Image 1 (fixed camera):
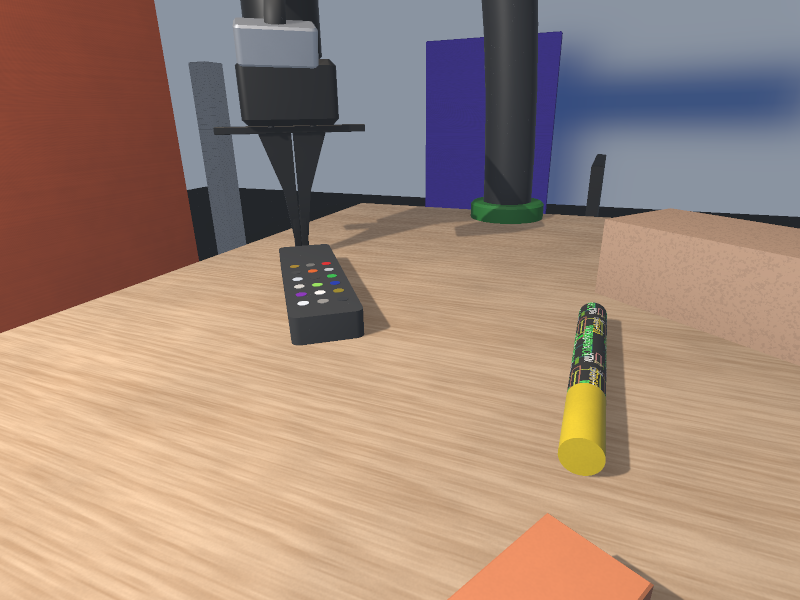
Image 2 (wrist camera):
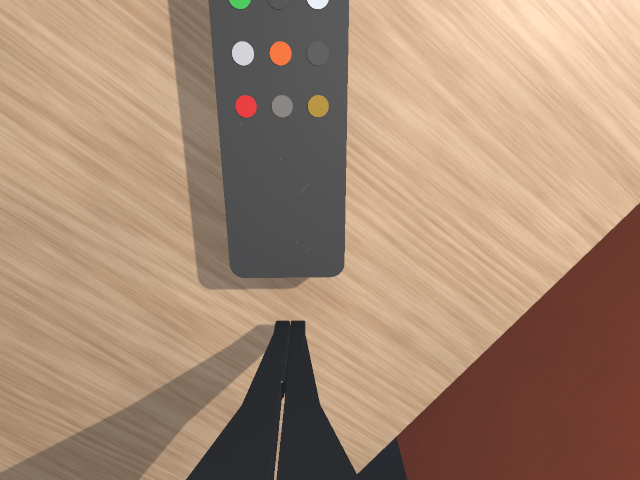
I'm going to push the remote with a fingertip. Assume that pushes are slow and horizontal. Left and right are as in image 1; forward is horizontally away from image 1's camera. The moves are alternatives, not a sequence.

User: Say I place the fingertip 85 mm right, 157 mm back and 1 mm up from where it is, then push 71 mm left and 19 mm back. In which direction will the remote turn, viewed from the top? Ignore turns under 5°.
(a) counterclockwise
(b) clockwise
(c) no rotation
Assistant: b

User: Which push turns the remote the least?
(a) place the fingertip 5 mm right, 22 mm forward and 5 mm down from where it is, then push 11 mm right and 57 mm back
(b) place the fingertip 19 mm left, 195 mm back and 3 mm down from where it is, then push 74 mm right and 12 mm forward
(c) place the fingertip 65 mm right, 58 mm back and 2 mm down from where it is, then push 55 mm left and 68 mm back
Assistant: (a)
